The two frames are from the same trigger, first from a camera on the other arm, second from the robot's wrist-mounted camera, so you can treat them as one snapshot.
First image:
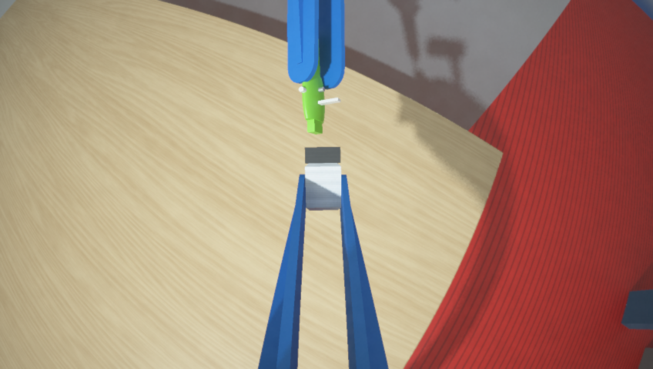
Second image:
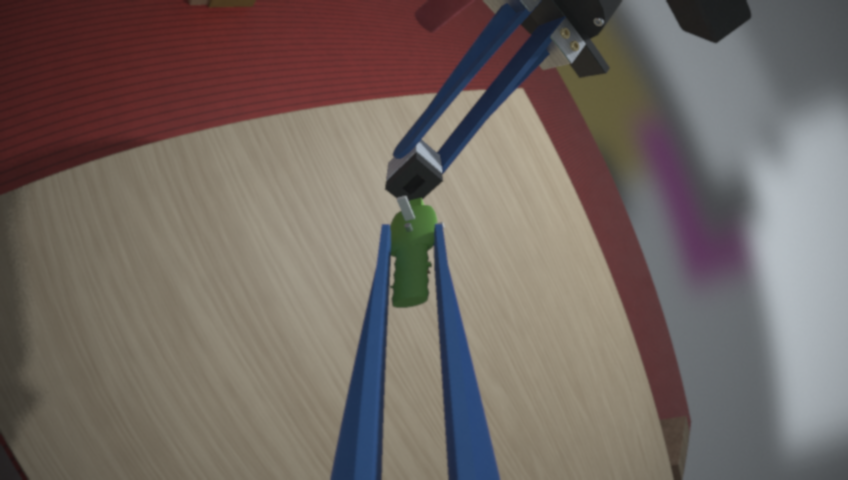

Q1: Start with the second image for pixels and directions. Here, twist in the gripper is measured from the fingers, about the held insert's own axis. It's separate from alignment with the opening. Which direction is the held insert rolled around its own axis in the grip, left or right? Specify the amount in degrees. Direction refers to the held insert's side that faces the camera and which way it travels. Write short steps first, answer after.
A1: Across its tip, its midline runs from (404, 206) to (423, 201)
Square in the fingers, that would run from (403, 203) to (423, 203)
So it's rolled about 18° left
So: left, 18 degrees

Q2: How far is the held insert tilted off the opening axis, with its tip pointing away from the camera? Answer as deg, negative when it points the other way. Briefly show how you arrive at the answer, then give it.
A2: If it were straight, the held insert would be seen about 32° from end-on
It's seen about 35° from end-on
Its back end leans 35 - 32 = 3° farther from the camera, so its tip points closer to the camera
So: -3

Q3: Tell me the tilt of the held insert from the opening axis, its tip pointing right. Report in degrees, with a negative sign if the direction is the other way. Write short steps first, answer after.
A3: Tip at (413, 203)
30 mm back along its center line: (411, 261)
If it were straight, that would be at (413, 257)
The difference has a component of 2.4 px left
At about 3.38 px/mm, that's 2.4 / 3.38 = 0.7 mm
Its back end leans asin(0.7 / 30) = 1° that way, so its tip points right
So: 1

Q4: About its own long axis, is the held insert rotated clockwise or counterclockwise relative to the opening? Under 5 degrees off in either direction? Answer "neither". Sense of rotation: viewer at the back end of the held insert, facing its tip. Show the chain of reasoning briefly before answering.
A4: Across its tip, its midline runs from (404, 206) to (423, 201)
Matched to the opening, that would run from (406, 209) to (420, 197)
So it's rolled about 28° clockwise
So: clockwise

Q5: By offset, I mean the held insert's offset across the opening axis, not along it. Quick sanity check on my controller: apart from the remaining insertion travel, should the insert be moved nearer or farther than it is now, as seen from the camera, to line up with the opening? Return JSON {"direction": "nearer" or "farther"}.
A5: {"direction": "nearer"}

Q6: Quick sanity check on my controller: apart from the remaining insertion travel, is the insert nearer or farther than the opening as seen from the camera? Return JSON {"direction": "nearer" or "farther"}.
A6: {"direction": "farther"}

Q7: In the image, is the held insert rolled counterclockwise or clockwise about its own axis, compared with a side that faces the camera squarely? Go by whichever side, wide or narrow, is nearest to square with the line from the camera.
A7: counterclockwise

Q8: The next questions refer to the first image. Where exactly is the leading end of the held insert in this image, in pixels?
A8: (315, 133)

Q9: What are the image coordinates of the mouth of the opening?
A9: (321, 148)

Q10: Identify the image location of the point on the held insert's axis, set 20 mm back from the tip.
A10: (313, 87)

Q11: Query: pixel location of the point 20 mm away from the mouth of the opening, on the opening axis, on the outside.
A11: (321, 99)

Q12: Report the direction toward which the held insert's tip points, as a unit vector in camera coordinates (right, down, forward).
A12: [0.04, 1.00, 0.00]

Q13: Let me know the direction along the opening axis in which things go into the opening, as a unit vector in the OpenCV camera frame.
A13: [0.02, 1.00, 0.06]

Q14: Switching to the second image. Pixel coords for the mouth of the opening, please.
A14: (413, 185)

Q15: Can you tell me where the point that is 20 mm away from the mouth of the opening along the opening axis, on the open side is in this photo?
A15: (413, 215)

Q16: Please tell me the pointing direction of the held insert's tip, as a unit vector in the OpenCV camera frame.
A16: [0.00, -0.65, 0.76]

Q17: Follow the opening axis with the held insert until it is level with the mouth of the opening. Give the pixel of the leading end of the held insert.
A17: (413, 194)

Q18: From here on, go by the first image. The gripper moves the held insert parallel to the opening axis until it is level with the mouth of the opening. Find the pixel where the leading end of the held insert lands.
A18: (315, 148)

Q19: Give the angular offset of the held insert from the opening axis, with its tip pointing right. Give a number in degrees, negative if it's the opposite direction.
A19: 1

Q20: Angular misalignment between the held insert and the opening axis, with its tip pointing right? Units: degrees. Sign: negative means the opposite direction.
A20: 1
